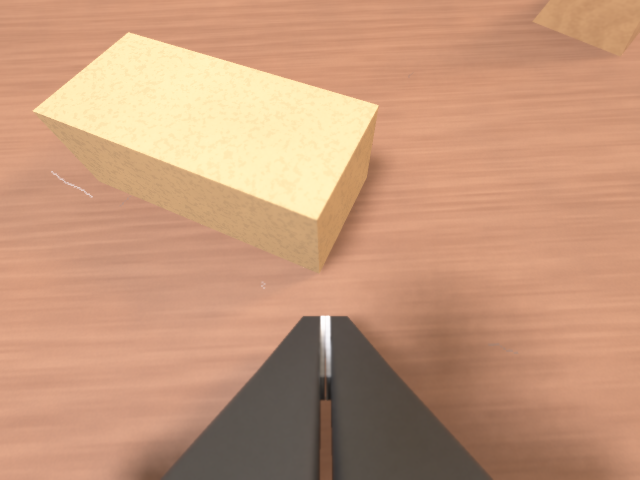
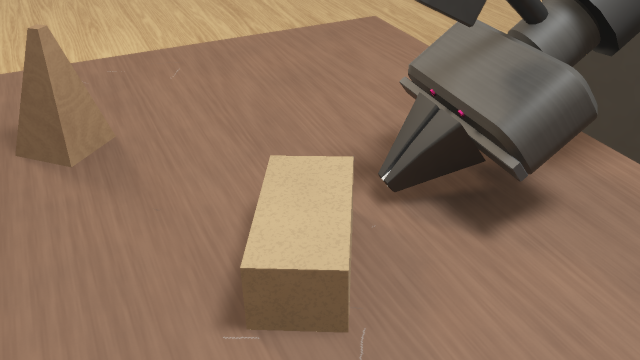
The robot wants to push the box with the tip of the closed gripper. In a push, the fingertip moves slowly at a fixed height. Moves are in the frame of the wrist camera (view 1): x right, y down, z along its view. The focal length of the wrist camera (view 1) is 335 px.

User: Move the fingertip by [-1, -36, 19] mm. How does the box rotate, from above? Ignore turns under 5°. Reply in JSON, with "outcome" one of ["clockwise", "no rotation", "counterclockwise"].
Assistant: {"outcome": "counterclockwise"}
